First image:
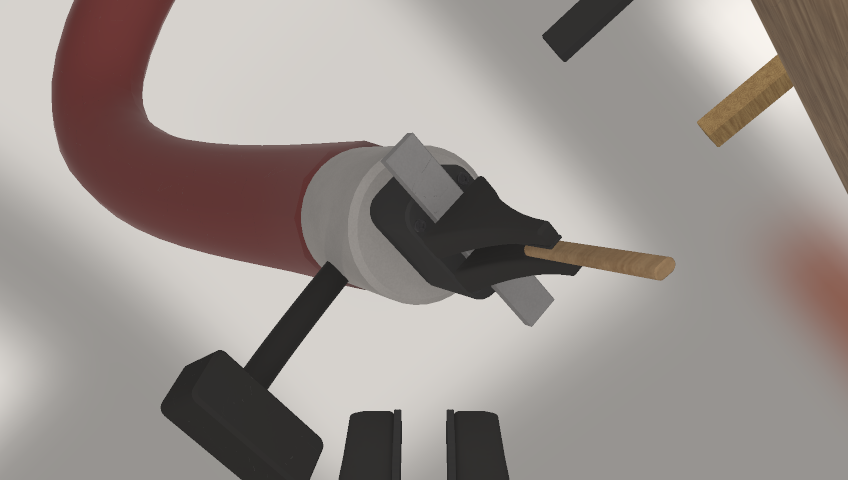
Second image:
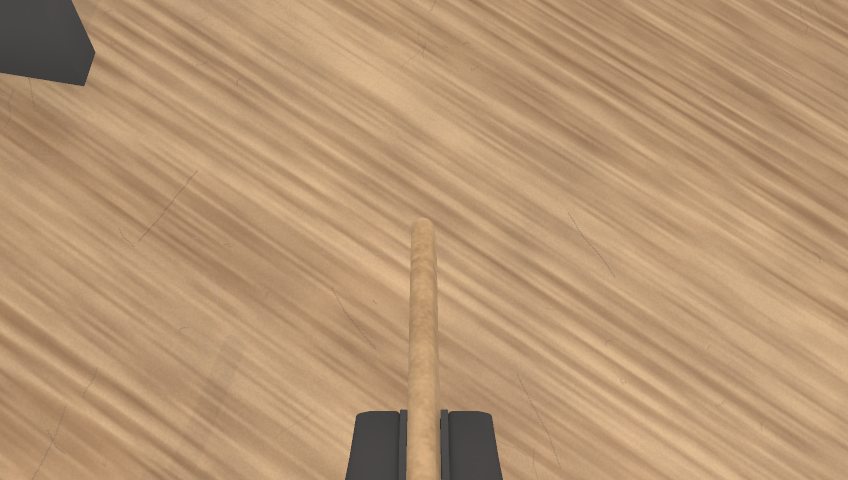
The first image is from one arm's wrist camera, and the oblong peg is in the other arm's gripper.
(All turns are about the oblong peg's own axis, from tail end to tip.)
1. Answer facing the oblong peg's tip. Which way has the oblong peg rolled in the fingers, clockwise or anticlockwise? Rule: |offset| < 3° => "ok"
Clockwise
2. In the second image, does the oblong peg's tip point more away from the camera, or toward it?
Away
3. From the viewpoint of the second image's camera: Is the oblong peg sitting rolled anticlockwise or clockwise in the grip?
Anticlockwise
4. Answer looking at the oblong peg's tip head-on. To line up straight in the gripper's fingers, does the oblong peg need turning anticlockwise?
Yes
